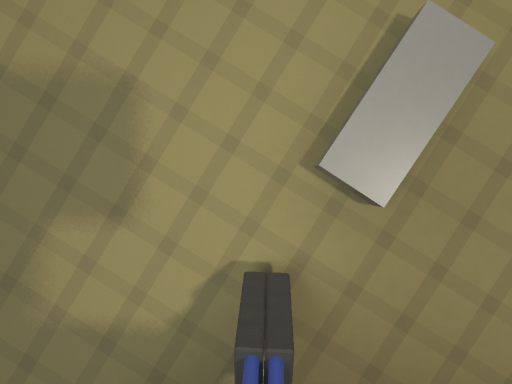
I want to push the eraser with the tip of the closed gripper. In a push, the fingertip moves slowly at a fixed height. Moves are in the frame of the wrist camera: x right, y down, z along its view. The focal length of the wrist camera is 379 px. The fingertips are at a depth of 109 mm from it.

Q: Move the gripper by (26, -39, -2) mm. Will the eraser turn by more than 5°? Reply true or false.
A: false

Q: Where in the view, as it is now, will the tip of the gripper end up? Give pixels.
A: (356, 172)

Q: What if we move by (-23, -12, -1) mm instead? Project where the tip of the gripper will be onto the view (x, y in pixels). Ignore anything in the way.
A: (184, 267)
